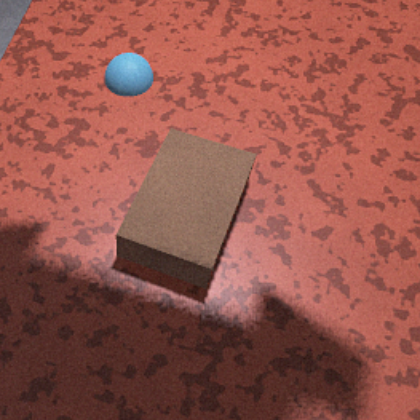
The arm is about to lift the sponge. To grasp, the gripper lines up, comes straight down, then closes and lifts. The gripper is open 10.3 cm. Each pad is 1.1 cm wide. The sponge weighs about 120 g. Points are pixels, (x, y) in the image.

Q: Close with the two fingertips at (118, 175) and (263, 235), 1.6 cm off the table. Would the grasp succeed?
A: Yes
